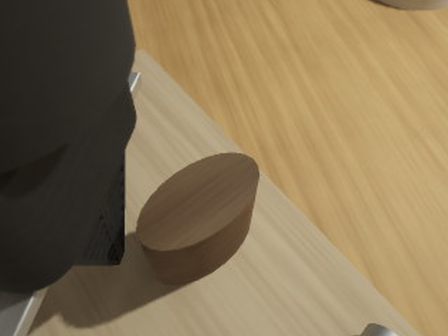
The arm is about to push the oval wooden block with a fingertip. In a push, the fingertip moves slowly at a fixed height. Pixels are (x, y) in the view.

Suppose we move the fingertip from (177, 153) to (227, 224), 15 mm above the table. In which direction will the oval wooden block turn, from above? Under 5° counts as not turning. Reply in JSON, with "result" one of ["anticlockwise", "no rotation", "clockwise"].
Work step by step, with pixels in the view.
In the view, it goes mostly down.
The center of mass is at (201, 221). Projected to the push's height, it's at (202, 228).
The push's line passes right of the center of mass.
Pushing down, right of the center of mass, turns it clockwise.
Answer: {"result": "clockwise"}
